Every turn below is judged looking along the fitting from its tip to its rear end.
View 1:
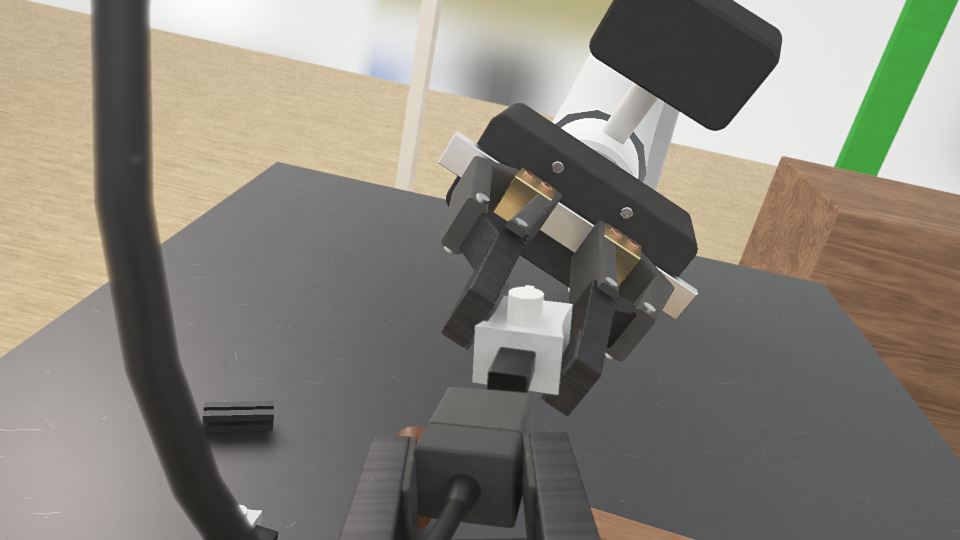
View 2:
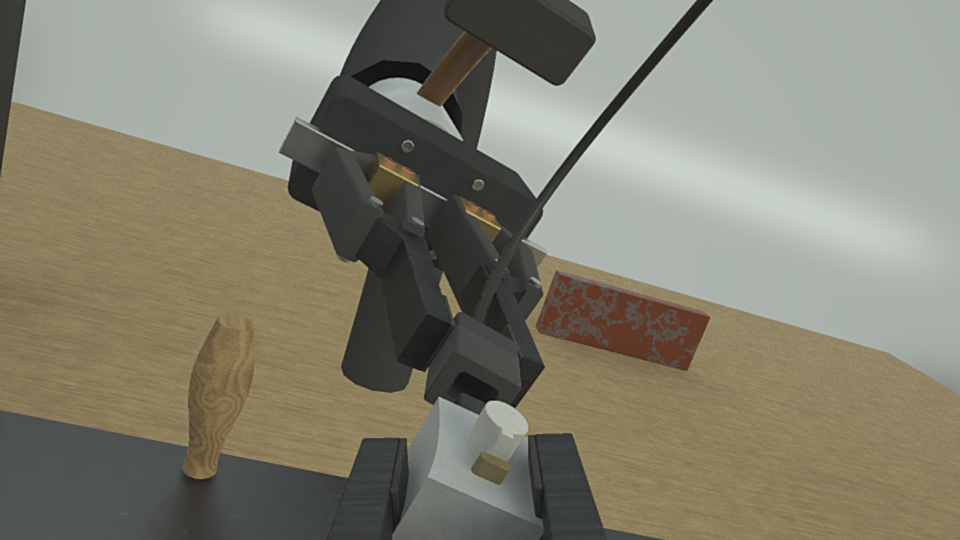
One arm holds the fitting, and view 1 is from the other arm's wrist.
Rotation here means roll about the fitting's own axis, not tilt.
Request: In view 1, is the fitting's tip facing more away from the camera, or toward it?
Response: toward
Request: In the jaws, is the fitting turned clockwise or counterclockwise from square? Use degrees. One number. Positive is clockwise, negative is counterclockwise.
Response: -29
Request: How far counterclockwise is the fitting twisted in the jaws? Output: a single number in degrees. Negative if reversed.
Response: +29
